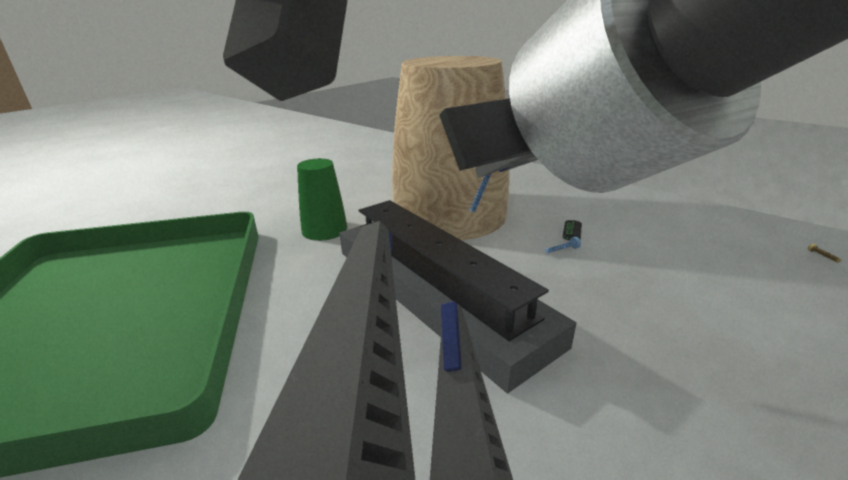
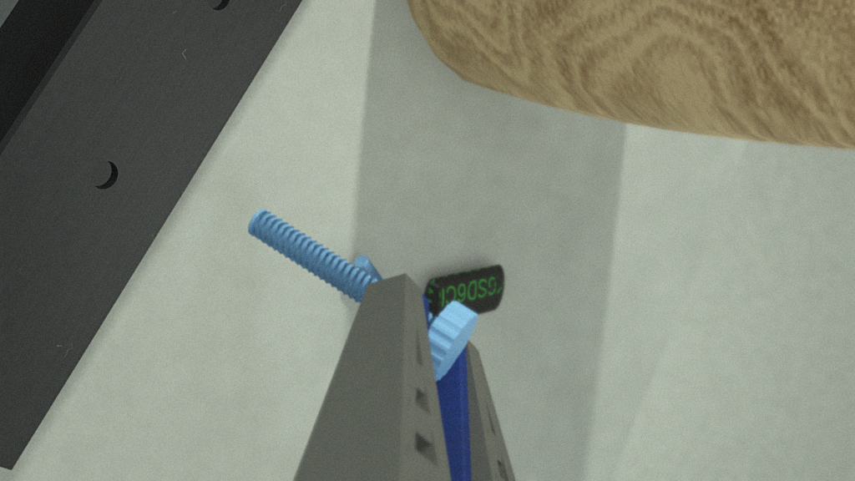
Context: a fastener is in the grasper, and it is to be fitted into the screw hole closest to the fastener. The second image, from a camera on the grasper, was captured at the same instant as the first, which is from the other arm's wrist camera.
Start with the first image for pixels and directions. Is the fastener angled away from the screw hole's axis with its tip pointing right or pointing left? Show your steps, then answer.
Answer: Tip at (472, 211)
20 mm back along its center line: (486, 178)
If it were straight, that would be at (473, 178)
The difference has a component of 12.9 px right
At about 1.8 px/mm, that's 12.9 / 1.8 = 7.2 mm
Its rear end leans asin(7.2 / 20) = 21° that way, so its tip points left
So: left
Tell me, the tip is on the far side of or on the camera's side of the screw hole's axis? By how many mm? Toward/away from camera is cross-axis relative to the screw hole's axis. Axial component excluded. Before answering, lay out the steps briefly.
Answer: The first image: tip at (472, 211), screw hole at (473, 263)
The second image: tip at (256, 220), screw hole at (104, 175)
Let g be the gap along the axis, d the offset away from the first image's camera, and s the offset to the right in the first image
s ≈ -1.9 mm
In the first image it looks 30.3 mm out along the axis: 0.85 g + 0.53 d = 30.3
In the second image it looks -3.2 mm across the axis (down is positive): -0.64 d + 0.77 s = -3.2
Solving: g = 34.0 mm, d = 2.7 mm
So: far side, 2.7 mm
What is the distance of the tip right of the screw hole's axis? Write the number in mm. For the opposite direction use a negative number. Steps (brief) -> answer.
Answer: Tip at (472, 211), screw hole at (473, 263)
Gap along the axis ≈ 34.0 mm
Pushed straight in, it lands at (470, 261)
Its miss has a component of 3.1 px left
Scale that way ≈ 1.64 px/mm
Offset = 3.1 / 1.64 = 1.9 mm
So: -1.9
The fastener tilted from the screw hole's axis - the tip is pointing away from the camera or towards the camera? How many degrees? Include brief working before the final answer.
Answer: If it were straight, the fastener would be seen about 65° from end-on
It's seen about 81° from end-on
Its rear end leans 81 - 65 = 16° away from the camera, so its tip points towards the camera
So: towards, 16°
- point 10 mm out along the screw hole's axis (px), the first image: (473, 249)
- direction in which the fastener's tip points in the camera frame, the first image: [-0.37, 0.89, 0.26]
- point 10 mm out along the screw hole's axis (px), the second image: (140, 192)
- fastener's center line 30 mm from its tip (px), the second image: (449, 343)
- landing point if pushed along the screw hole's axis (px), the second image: (119, 158)
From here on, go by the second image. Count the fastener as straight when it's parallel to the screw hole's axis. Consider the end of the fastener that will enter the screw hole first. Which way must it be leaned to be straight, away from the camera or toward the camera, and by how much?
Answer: Away from the camera, 25°
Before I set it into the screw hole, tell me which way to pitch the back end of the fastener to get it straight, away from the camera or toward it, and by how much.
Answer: Toward the camera by 25°
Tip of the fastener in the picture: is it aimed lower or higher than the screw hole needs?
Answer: higher
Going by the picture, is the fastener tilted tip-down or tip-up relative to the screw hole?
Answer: tip-up
